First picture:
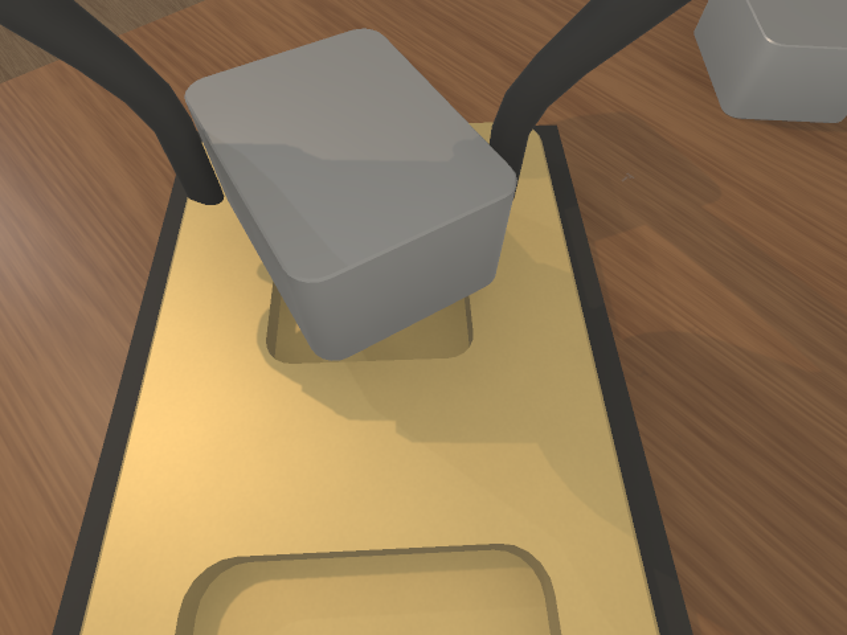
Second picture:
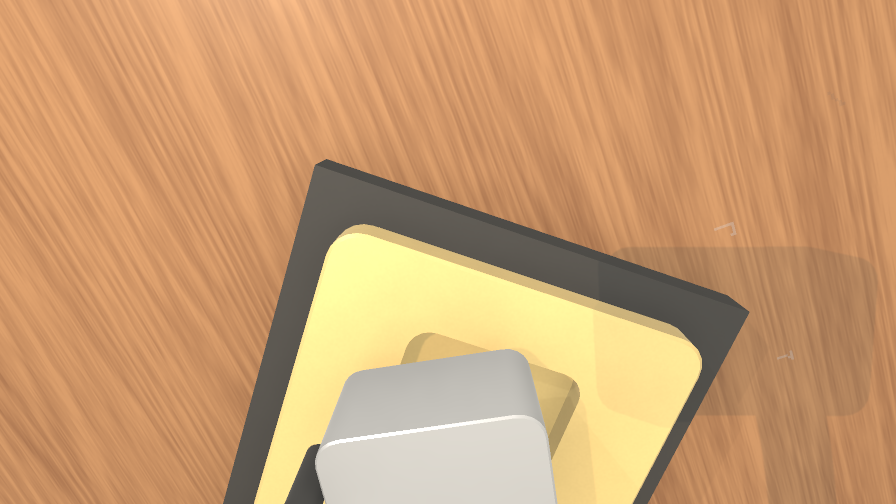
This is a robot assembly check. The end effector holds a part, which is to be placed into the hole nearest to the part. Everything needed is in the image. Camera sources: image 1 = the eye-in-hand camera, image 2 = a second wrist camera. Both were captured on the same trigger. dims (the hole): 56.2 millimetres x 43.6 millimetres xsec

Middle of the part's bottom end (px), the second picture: (452, 463)
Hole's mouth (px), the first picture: (370, 252)
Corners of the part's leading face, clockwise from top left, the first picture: (220, 187), (379, 126), (506, 277), (323, 371)
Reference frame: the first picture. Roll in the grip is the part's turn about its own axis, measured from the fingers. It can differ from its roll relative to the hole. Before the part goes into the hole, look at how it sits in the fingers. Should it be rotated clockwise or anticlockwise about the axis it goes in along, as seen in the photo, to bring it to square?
It should be rotated clockwise.
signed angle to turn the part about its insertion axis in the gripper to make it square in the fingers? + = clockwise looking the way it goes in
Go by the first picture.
+31°
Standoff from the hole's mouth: 7.1 mm
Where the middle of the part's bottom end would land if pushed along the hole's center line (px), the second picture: (452, 445)
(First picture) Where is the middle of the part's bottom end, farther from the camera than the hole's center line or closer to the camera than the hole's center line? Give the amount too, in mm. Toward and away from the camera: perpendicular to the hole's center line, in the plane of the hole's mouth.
1.1 mm farther
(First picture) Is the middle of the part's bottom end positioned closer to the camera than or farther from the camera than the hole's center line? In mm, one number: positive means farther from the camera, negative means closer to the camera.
1.1
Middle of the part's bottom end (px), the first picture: (355, 230)
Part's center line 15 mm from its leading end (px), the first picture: (348, 180)
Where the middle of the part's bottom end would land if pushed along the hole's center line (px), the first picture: (358, 249)
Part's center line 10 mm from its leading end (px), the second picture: (452, 492)
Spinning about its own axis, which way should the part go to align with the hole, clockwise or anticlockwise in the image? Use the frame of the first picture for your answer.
It should go clockwise.
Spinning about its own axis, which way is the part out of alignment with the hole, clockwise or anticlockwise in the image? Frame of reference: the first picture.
It's out anticlockwise.
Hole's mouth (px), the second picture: (462, 451)
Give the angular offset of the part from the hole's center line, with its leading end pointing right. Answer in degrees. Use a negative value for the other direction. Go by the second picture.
0
